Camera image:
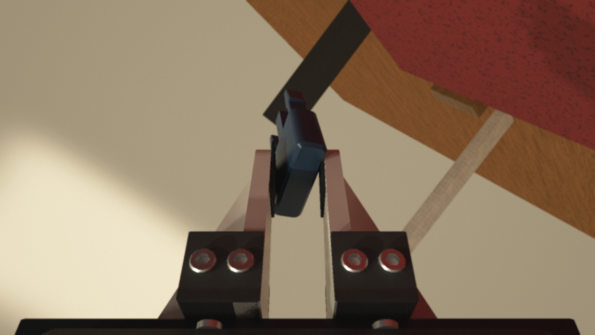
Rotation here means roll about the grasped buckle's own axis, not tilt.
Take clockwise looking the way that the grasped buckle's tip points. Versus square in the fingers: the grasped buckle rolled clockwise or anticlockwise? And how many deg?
17.4 deg clockwise
